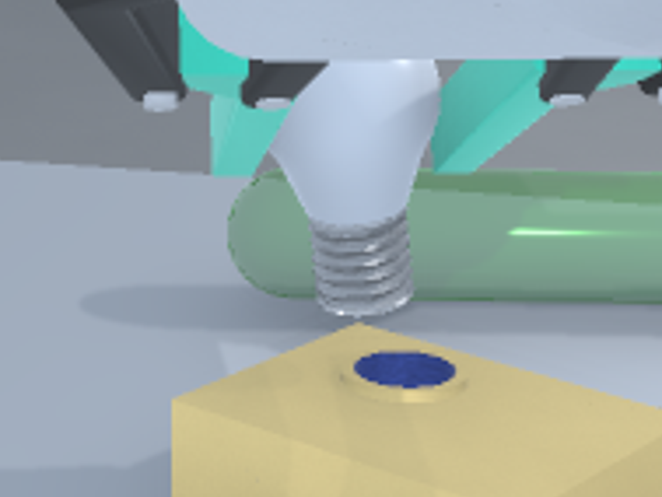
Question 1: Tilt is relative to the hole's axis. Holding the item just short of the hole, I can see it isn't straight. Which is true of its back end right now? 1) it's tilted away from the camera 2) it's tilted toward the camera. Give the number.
2

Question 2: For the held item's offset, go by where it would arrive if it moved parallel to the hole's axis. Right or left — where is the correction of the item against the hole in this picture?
Right

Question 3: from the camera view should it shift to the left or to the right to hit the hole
to the right

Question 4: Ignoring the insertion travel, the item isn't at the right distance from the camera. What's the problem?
It's too far from the camera.

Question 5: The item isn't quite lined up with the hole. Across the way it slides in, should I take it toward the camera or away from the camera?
toward

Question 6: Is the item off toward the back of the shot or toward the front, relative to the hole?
Toward the back

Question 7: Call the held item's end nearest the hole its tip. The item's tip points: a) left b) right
b

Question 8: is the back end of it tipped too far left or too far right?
left

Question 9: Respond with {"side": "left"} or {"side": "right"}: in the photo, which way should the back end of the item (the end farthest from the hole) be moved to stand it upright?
{"side": "right"}
